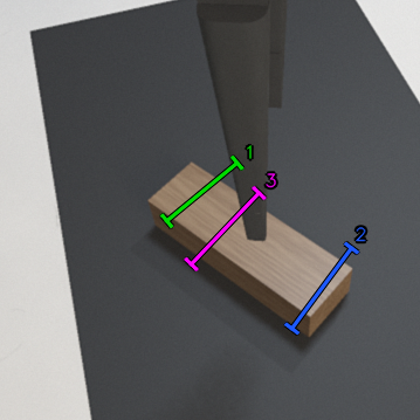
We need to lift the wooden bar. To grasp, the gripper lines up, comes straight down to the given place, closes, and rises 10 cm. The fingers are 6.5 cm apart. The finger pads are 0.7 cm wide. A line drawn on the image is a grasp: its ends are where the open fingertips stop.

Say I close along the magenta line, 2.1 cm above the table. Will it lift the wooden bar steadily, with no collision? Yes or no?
Yes
